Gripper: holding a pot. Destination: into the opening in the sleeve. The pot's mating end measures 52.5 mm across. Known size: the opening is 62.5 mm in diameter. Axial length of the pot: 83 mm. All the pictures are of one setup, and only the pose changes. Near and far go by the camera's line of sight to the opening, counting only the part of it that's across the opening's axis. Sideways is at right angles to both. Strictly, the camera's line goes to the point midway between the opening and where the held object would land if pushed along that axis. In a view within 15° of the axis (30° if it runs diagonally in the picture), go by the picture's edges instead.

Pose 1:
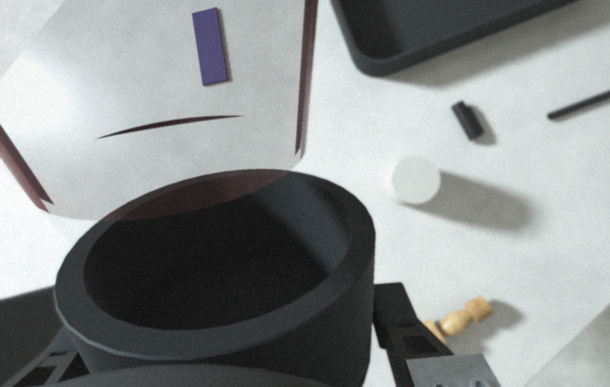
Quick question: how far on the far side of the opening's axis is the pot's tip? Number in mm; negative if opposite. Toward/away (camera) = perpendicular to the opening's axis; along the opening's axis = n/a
-2.5
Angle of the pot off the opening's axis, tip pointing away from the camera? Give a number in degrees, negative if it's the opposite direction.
0
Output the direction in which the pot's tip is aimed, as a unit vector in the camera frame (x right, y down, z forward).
[0.05, 0.88, 0.47]
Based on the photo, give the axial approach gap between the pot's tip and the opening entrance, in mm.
21.8

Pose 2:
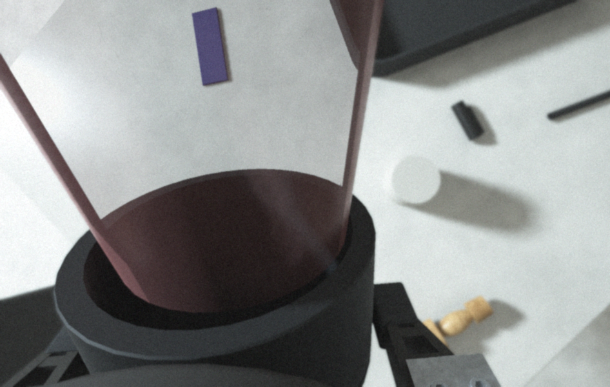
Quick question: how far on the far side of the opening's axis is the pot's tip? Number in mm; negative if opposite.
-2.7
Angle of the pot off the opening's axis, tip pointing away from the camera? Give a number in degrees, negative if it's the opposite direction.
0
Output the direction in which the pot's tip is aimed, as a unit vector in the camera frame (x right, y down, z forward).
[0.05, 0.88, 0.47]
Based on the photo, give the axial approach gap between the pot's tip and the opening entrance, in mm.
0.7

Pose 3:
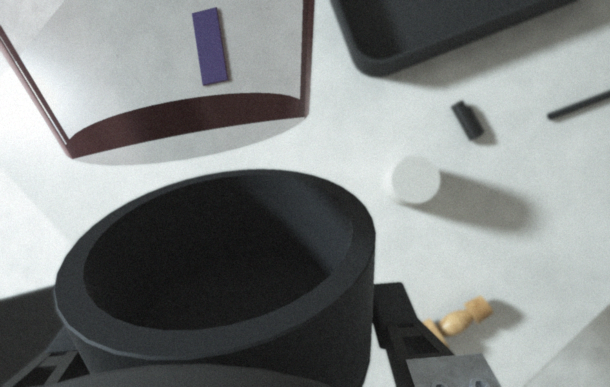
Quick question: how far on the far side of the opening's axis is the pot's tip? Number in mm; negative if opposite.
6.8
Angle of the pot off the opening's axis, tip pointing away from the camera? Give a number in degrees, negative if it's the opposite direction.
-1
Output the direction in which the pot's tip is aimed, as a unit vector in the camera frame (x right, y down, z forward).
[0.09, 0.89, 0.45]
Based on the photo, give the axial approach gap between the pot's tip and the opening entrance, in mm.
25.6

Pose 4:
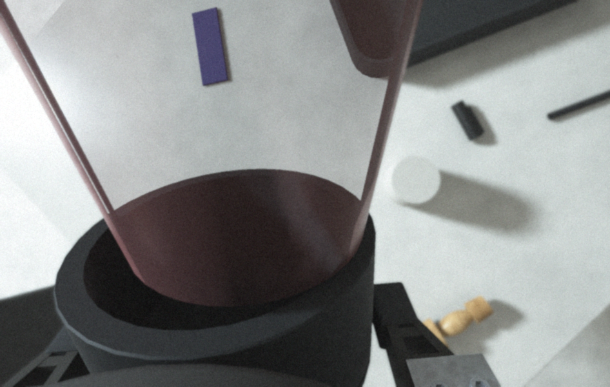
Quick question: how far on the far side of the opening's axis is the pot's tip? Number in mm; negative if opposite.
-5.1
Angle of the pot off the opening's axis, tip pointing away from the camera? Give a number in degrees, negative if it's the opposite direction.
2
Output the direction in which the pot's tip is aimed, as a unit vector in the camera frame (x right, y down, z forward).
[0.01, 0.88, 0.48]
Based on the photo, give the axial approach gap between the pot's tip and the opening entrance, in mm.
3.9

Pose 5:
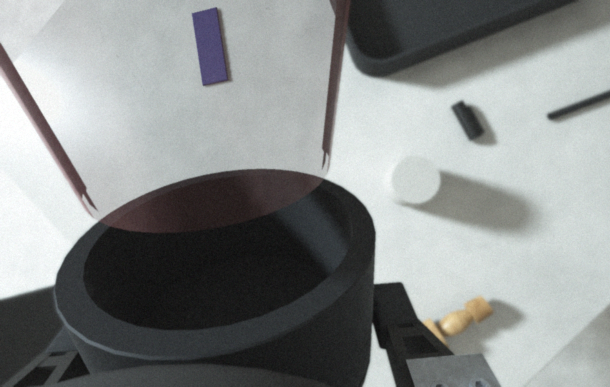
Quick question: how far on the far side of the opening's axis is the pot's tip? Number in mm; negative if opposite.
0.0
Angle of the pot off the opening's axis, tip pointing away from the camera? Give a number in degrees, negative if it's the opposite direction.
0
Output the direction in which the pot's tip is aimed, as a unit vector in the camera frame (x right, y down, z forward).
[0.05, 0.88, 0.47]
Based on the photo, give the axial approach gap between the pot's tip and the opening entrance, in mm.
16.5

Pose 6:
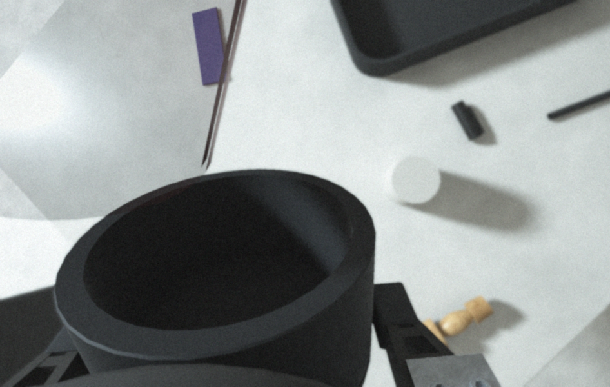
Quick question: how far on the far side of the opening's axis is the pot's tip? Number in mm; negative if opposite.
12.3
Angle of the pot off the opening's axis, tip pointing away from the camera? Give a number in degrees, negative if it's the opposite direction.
12
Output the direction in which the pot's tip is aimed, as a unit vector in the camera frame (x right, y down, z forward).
[-0.20, 0.82, 0.54]
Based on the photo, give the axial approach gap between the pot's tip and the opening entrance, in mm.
23.0

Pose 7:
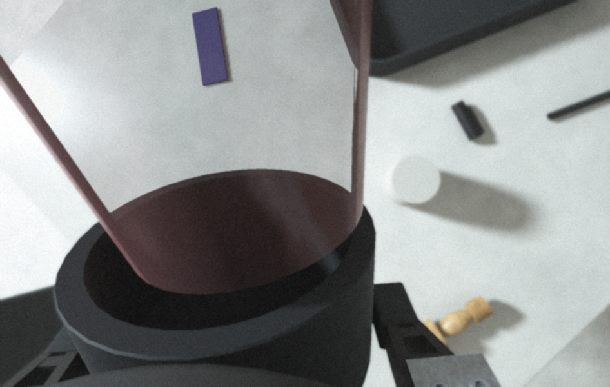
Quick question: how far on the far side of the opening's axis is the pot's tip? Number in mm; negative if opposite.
-4.6
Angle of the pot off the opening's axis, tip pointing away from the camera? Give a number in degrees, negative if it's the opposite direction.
-3
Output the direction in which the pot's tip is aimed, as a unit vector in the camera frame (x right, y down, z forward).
[0.17, 0.89, 0.43]
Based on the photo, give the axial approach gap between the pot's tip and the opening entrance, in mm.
5.2

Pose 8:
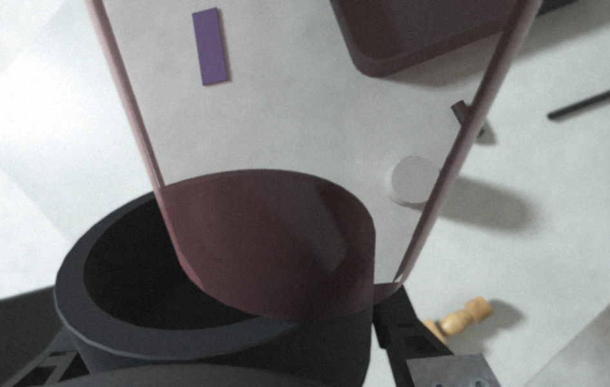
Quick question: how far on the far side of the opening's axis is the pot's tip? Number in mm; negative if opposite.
-9.4
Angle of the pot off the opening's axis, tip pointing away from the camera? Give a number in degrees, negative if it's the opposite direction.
3
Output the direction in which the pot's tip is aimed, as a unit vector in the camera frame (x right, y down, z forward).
[-0.06, 0.87, 0.50]
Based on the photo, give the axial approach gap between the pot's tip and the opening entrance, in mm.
3.3
